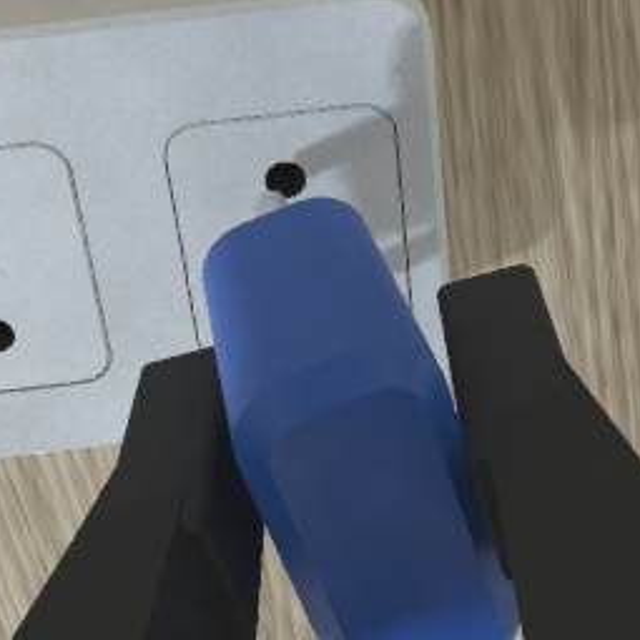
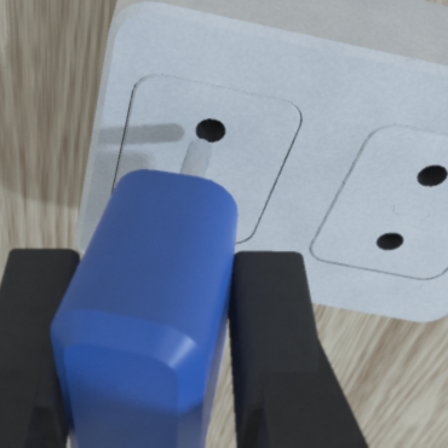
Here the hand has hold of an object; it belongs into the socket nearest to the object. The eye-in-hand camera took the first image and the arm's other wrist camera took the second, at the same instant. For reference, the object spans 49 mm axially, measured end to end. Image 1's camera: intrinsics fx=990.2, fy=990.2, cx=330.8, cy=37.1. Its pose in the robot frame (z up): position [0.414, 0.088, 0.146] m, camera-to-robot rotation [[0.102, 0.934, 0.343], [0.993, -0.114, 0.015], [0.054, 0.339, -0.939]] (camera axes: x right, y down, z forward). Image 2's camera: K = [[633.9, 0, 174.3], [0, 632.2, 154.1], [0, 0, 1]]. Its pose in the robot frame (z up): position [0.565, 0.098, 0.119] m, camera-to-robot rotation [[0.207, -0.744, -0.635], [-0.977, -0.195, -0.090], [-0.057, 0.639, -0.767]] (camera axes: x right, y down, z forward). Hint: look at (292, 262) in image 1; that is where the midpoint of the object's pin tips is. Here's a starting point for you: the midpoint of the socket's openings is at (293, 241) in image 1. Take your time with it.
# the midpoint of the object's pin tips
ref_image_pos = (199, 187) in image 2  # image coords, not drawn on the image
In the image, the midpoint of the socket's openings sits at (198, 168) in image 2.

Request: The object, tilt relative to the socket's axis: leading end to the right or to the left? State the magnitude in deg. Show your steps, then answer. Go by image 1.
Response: Leading end at (292, 262)
30 mm back along its center line: (344, 412)
If it were straight, that would be at (297, 421)
The difference has a component of 48.1 px to the right
At about 9.57 px/mm, that's 48.1 / 9.57 = 5.0 mm
Its tail end leans asin(5.0 / 30) = 10° that way, so its leading end points to the left
Answer: left, 10°
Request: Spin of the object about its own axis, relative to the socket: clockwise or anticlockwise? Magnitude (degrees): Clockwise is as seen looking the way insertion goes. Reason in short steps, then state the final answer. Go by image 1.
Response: Across its leading end, its midline runs from (277, 268) to (307, 256)
Matched to the socket, that would run from (277, 265) to (307, 259)
So it's rolled about 12° anticlockwise
Answer: anticlockwise, 12°
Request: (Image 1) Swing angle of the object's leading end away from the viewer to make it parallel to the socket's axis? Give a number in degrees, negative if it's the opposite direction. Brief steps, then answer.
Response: If it were straight, the object would be seen about 33° from end-on
It's seen about 33° from end-on
Its tail end leans 33 - 33 = 0°
Answer: 0
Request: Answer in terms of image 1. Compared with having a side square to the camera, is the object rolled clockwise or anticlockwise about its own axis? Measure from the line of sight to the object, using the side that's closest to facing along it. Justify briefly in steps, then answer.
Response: Across its leading end, its midline runs from (277, 268) to (307, 256)
Square to the camera, that would run from (277, 268) to (307, 257)
So it's rolled about 2° anticlockwise
Answer: anticlockwise
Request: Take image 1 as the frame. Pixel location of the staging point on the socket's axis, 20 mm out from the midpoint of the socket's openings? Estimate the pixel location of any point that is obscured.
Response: (296, 330)
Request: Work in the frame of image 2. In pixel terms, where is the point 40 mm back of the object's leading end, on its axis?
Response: (143, 371)
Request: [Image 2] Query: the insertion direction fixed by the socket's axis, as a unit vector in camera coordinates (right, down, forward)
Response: [0.06, -0.64, 0.77]
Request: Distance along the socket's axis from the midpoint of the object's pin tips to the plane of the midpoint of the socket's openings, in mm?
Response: 5.3 mm
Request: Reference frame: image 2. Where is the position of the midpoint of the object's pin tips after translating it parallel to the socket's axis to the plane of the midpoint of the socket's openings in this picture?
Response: (199, 168)
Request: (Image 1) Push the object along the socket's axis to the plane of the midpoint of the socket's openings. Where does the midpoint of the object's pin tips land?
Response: (291, 241)
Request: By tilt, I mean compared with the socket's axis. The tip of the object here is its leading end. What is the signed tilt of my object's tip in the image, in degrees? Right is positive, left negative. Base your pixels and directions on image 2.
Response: 9°
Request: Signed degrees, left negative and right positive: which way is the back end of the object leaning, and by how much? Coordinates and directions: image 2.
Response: -9°
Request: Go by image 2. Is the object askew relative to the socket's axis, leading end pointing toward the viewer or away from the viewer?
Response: away
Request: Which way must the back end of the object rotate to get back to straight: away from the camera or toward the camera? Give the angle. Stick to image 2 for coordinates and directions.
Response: Away from the camera, 2°
